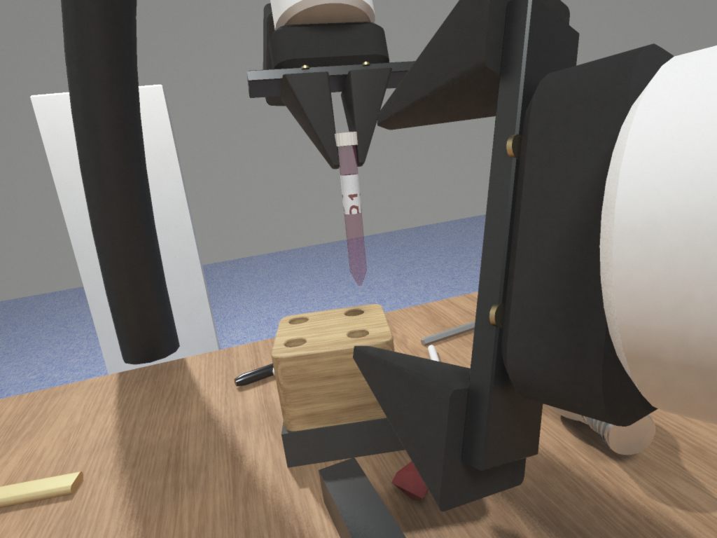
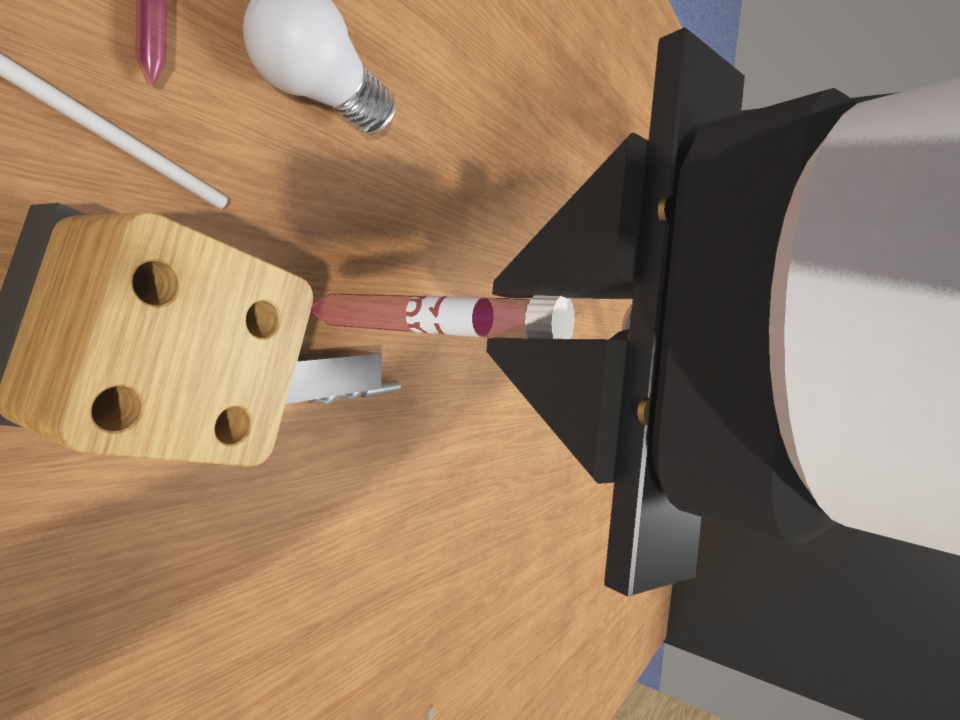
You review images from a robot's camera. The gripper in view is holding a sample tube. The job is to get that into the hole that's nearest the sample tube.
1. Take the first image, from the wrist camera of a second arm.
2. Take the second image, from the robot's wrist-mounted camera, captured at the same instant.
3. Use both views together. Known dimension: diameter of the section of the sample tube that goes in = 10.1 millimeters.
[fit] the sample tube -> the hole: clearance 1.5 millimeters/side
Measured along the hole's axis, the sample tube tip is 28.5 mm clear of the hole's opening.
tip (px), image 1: [359, 285]
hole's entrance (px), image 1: [358, 333]
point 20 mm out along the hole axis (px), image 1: [353, 301]
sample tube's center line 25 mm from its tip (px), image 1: [355, 244]
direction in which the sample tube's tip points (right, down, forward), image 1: [0.09, 0.97, 0.24]
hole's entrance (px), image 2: [263, 319]
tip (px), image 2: [313, 308]
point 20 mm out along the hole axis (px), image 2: [301, 324]
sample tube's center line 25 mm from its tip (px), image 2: [370, 311]
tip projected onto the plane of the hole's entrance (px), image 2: [258, 303]
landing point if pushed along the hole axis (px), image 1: [365, 329]
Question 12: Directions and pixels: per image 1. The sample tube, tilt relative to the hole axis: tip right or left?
left
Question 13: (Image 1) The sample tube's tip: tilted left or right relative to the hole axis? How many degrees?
2 degrees left
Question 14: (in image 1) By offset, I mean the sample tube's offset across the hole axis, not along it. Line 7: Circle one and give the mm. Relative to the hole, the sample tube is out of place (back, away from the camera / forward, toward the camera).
Back, away from the camera, 3.9 mm
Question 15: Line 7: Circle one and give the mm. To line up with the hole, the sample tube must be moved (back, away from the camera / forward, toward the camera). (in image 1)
Forward, toward the camera, 3.9 mm
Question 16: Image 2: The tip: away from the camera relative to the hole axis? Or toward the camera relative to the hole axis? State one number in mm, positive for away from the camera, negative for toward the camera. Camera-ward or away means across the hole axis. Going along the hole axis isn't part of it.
-2.7
